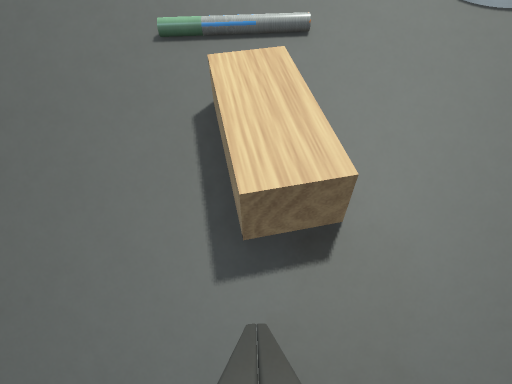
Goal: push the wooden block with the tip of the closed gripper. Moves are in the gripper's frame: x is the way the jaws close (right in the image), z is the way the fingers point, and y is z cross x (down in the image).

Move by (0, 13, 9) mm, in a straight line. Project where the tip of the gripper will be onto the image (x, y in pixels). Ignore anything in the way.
(256, 342)

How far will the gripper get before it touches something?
All the way

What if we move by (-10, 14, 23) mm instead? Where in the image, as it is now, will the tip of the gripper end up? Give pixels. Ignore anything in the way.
(230, 323)

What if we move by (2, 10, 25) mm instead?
(259, 309)
